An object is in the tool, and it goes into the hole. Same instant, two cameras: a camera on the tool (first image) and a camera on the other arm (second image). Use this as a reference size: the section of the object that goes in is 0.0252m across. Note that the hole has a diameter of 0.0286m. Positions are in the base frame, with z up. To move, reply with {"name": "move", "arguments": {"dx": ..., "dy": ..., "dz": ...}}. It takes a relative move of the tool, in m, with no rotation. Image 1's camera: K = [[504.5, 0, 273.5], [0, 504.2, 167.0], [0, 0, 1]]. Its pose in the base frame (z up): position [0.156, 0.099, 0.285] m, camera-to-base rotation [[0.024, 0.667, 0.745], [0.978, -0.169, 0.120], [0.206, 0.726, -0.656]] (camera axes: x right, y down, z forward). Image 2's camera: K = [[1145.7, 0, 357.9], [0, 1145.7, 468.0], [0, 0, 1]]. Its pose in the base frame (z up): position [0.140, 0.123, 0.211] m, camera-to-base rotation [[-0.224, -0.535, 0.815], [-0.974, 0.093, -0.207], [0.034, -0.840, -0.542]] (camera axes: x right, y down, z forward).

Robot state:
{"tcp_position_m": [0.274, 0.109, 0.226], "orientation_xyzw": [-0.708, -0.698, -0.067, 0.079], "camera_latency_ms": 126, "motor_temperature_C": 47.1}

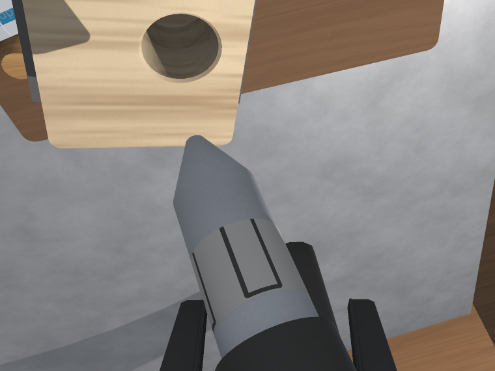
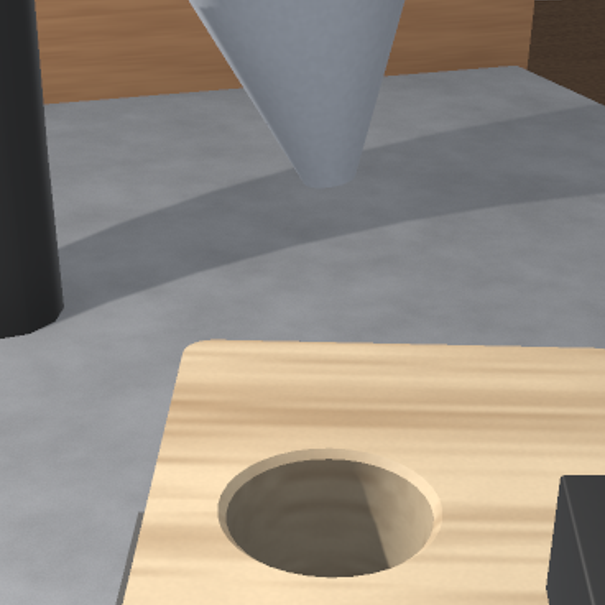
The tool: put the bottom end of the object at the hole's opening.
{"name": "move", "arguments": {"dx": -0.005, "dy": 0.000, "dz": -0.044}}
